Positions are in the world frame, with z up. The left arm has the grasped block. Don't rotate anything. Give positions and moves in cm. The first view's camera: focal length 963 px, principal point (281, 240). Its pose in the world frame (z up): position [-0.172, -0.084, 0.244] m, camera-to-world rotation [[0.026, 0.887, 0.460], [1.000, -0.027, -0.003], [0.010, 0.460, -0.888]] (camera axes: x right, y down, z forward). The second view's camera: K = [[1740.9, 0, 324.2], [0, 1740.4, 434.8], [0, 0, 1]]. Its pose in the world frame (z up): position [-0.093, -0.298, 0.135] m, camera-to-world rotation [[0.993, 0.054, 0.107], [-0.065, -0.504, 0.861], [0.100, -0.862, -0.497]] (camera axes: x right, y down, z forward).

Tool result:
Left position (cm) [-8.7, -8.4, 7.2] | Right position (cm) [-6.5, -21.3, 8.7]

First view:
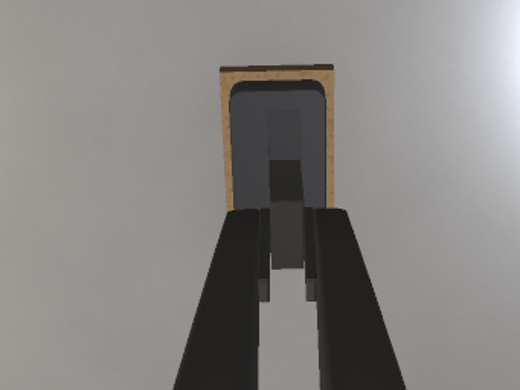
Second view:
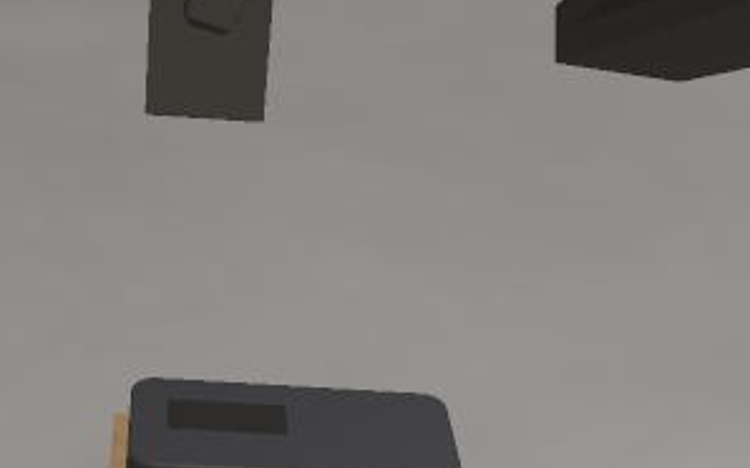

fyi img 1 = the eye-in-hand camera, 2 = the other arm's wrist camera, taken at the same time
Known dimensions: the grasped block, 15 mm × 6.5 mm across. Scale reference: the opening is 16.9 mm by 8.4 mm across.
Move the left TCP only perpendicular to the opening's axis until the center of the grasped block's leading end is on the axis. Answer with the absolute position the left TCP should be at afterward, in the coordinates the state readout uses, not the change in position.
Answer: [-8.1, -8.4, 7.2]
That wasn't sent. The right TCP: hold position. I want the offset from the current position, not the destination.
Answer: [0.0, 0.0, 0.0]
